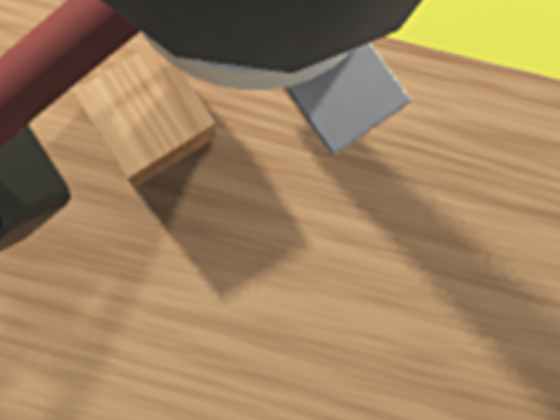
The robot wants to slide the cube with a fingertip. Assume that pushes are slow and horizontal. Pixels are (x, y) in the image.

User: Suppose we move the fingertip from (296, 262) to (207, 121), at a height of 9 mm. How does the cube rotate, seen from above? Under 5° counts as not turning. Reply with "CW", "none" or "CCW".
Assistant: CCW
